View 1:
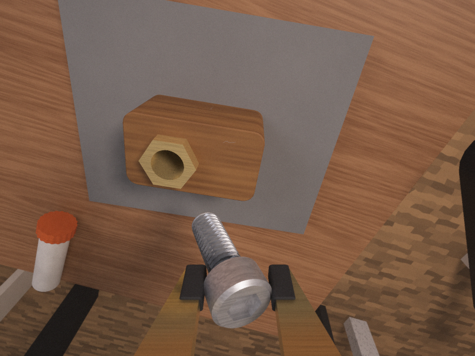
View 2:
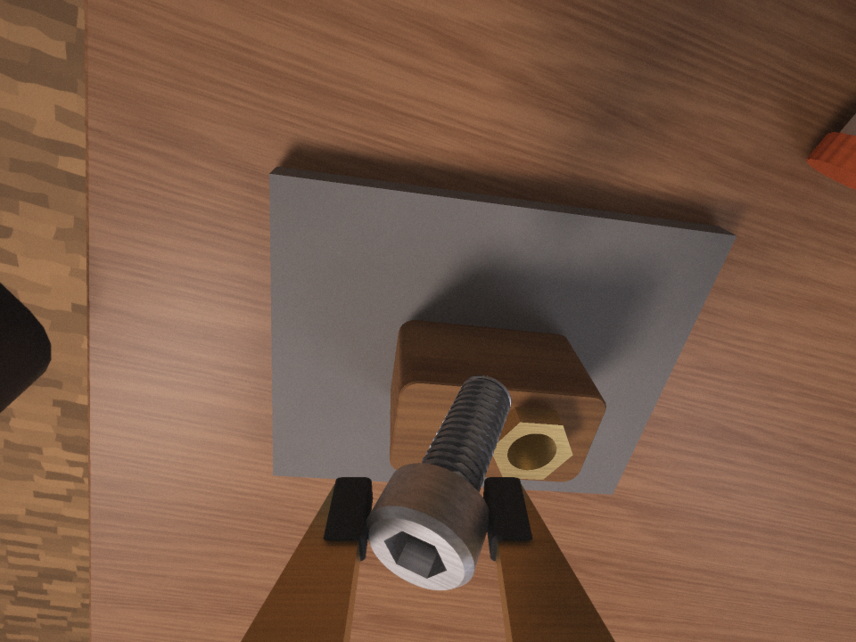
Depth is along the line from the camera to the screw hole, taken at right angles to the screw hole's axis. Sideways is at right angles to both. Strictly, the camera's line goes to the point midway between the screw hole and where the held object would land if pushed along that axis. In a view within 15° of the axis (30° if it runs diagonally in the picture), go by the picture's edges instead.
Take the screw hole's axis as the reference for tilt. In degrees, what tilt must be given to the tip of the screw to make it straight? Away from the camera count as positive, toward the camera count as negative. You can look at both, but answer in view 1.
-12°

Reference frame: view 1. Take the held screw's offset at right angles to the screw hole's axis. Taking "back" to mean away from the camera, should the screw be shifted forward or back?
forward

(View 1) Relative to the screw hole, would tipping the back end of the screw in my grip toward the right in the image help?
No

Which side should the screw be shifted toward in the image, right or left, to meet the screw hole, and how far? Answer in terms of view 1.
Left, 30.0 mm
